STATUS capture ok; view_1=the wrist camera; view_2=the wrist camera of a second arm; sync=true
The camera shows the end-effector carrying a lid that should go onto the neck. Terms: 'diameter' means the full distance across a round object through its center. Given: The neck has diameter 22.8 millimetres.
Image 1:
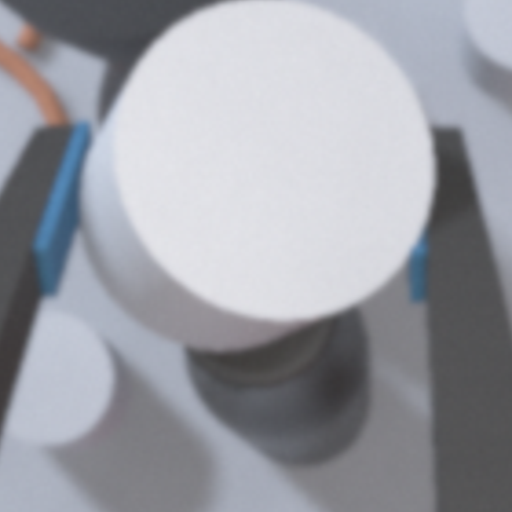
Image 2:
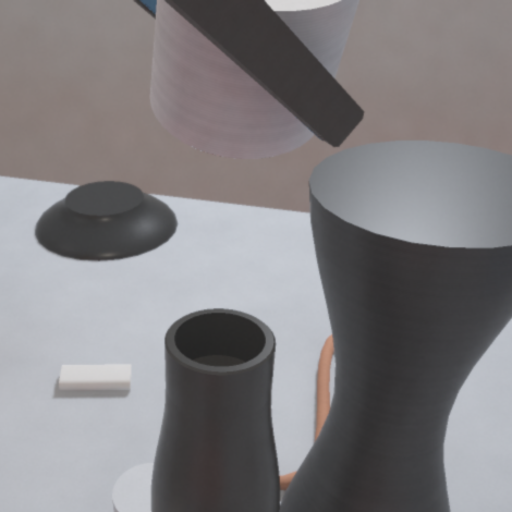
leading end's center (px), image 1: (215, 211)
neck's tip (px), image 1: (254, 305)
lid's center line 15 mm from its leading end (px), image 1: (251, 179)
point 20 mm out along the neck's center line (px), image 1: (240, 278)
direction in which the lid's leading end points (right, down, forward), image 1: [-0.33, 0.28, 0.90]
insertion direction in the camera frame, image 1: [0.00, 0.32, 0.95]
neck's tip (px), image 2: (219, 338)
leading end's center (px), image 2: (235, 102)
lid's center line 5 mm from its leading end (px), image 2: (240, 76)
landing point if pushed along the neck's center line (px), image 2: (226, 336)
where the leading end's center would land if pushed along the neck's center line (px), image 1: (254, 293)

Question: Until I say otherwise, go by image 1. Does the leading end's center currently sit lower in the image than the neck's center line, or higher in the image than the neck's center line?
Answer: higher

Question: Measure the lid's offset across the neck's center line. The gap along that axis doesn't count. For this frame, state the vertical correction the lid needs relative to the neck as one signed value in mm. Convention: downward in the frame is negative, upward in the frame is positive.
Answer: -2 mm

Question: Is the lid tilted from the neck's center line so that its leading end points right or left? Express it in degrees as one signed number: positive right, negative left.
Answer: -19

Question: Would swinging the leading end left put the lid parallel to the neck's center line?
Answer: no

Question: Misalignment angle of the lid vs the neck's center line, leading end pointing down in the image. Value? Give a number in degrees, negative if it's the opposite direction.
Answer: -1
